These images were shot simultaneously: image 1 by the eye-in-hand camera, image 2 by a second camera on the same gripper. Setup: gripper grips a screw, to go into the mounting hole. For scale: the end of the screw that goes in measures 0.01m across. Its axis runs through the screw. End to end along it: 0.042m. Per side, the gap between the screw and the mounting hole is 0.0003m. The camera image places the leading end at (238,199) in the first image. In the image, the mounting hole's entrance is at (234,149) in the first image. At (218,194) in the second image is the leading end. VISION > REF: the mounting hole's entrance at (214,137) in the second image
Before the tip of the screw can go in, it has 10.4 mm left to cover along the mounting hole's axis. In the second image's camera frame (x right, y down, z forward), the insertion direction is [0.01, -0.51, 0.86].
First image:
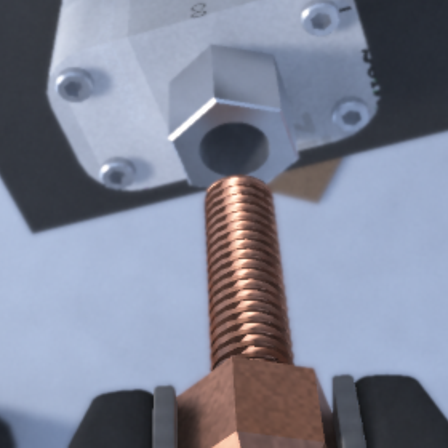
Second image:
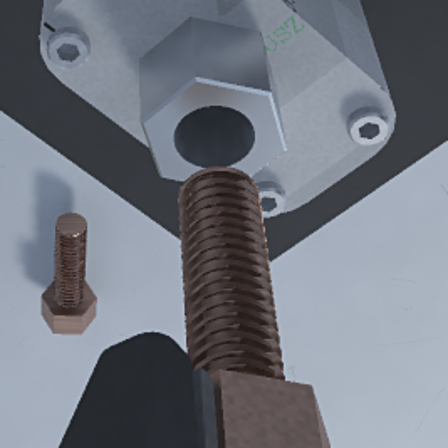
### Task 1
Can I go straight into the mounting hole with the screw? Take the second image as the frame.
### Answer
Yes. It's lined up and straight, so push it straight in.
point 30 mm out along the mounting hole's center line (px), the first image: (248,315)
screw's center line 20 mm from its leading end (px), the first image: (248,317)
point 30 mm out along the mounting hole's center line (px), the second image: (232,323)
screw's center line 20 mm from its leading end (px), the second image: (231,327)
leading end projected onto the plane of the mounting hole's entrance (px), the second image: (213,138)
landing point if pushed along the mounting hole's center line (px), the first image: (234,149)
